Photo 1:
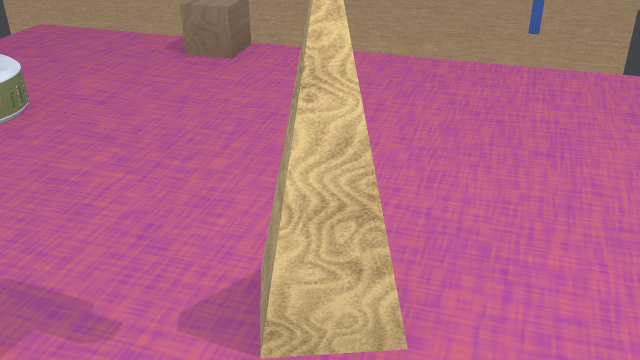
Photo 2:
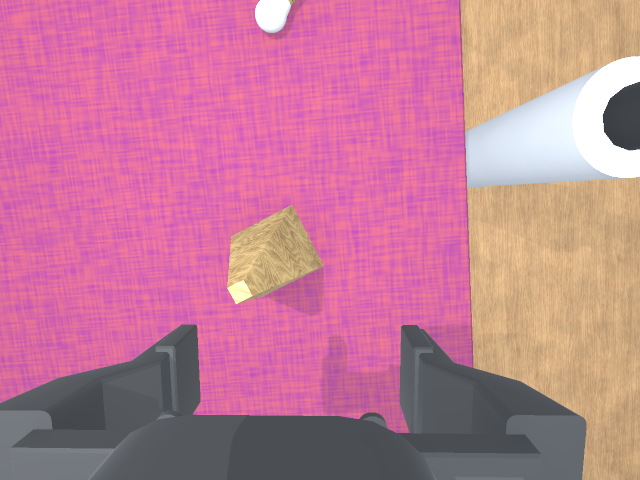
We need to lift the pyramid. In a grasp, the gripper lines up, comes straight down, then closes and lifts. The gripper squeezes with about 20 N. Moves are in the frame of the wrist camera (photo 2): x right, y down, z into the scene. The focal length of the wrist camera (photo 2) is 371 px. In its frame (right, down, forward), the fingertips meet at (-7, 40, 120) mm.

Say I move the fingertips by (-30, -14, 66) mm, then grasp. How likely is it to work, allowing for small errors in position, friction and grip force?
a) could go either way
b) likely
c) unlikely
a
